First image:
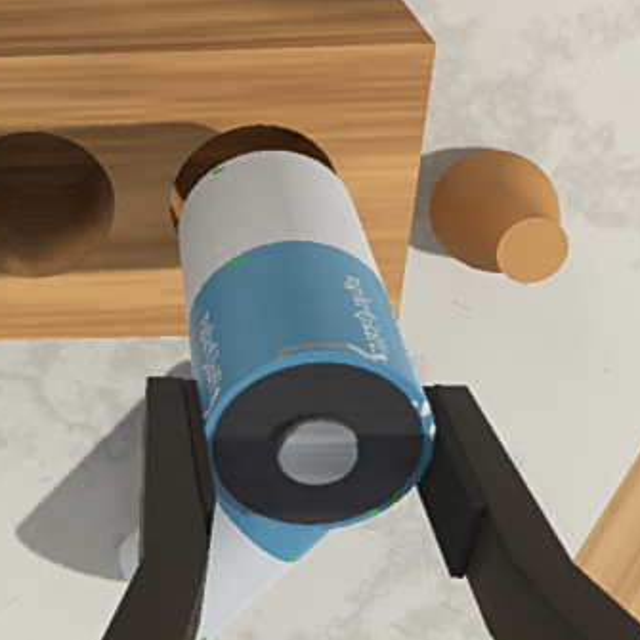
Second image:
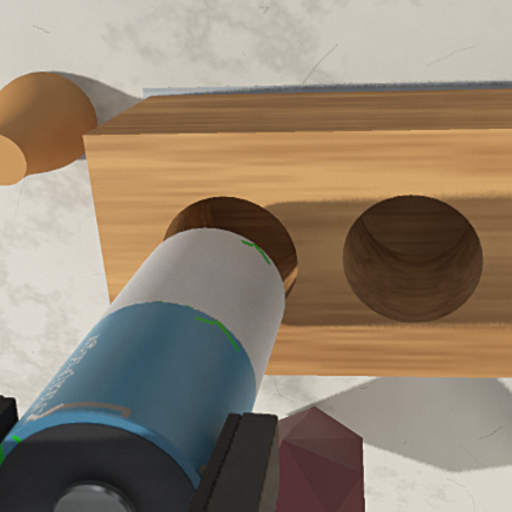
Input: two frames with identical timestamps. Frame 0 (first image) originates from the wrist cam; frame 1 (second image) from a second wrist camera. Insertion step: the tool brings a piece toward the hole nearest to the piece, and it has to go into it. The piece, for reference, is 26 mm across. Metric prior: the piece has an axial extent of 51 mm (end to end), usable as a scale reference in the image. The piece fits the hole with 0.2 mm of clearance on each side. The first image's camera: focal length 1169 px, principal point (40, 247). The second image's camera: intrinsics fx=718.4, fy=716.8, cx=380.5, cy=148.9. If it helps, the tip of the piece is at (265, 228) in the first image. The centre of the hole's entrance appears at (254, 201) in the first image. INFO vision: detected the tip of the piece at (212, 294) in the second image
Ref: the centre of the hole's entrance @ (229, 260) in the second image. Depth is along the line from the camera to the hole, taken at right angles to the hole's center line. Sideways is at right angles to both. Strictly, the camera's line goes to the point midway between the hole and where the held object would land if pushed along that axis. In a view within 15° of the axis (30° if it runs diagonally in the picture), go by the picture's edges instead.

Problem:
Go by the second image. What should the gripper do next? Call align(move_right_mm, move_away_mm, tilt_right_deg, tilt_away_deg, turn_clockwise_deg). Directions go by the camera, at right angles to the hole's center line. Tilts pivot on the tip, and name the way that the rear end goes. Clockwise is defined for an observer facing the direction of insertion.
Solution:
align(-0.6, -1.2, -2, 1, 0)
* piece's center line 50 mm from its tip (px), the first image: (316, 447)
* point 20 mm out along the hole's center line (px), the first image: (274, 267)
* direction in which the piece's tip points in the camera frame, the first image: [0.05, -0.51, 0.86]
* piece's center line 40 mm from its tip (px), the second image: (130, 449)
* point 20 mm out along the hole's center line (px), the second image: (196, 313)
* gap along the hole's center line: 1.09 cm
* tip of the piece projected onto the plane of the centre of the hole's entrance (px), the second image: (229, 267)
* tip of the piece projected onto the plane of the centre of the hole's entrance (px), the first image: (255, 193)
